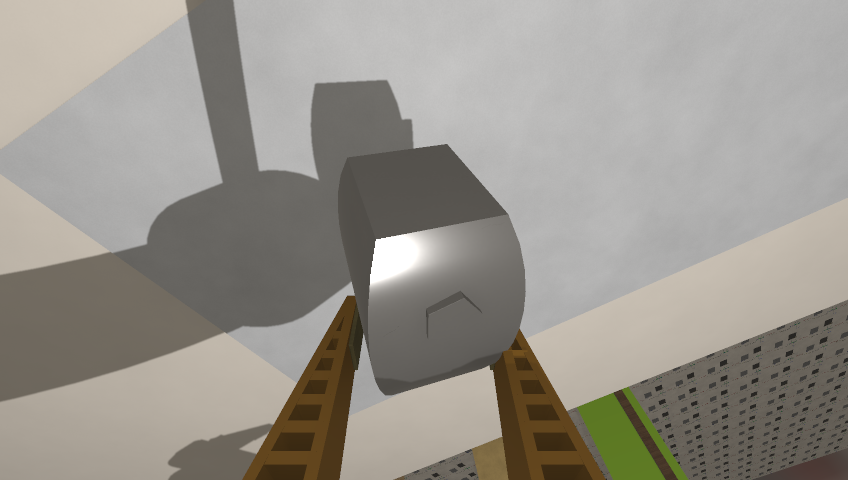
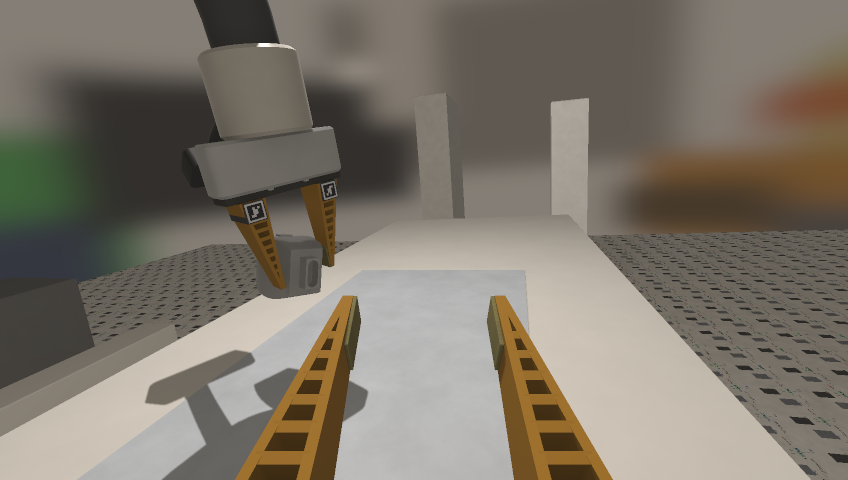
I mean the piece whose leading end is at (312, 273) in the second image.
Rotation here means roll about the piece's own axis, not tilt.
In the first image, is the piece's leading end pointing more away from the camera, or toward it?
away
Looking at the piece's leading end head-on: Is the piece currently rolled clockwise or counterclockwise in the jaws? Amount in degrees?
clockwise, 17.7°
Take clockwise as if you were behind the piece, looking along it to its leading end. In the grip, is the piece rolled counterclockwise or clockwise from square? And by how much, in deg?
counterclockwise, 17.7°
